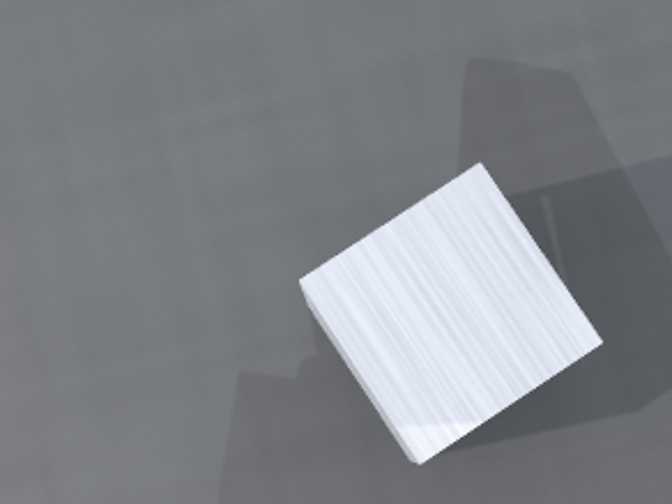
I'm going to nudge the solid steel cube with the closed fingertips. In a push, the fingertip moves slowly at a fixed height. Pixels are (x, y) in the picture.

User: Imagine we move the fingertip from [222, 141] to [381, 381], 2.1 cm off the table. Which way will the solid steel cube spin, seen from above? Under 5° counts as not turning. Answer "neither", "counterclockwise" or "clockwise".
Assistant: counterclockwise
